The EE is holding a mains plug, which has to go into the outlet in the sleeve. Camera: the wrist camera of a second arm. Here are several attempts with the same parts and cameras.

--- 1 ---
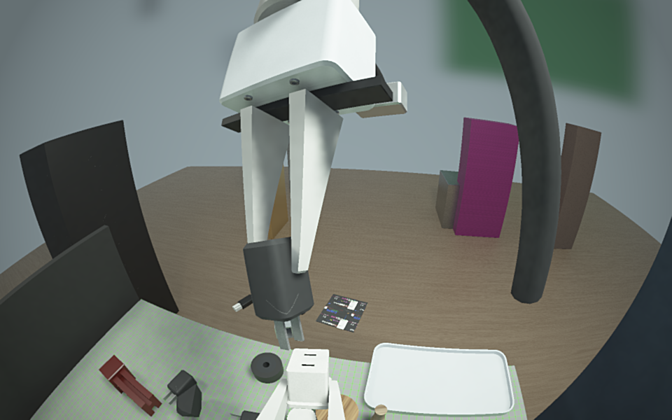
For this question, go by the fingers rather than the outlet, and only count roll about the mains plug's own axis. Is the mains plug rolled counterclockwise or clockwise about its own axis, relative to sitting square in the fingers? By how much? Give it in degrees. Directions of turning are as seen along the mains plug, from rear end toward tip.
1° counterclockwise
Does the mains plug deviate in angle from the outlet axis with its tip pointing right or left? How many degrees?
9° right
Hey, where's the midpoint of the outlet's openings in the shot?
(309, 359)

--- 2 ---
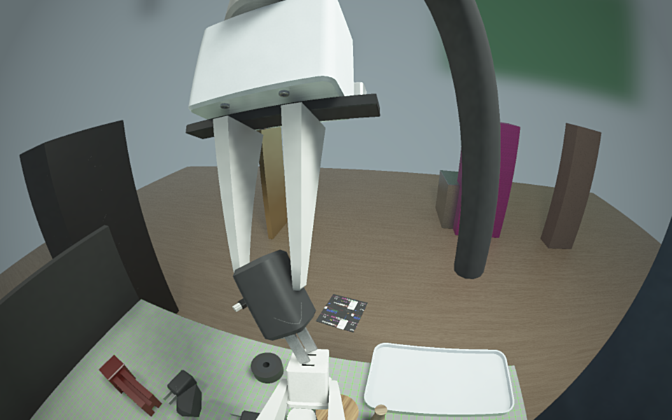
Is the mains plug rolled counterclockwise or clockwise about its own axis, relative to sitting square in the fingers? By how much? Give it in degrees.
2° counterclockwise
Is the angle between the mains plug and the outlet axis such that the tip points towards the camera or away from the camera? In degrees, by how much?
4° towards
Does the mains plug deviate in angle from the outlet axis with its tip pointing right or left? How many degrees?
26° right
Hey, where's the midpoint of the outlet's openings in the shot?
(309, 359)
